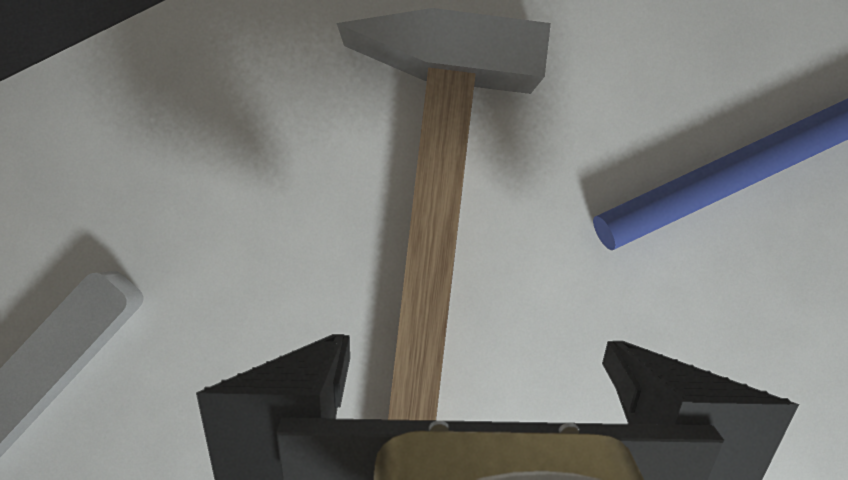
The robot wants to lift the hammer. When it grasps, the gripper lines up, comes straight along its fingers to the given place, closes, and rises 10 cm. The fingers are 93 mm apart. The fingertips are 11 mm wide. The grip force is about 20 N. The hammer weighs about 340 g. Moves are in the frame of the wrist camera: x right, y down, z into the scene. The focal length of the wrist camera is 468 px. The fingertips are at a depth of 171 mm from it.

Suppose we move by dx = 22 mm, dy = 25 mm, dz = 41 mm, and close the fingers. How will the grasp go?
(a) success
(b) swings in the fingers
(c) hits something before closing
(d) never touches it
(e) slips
c
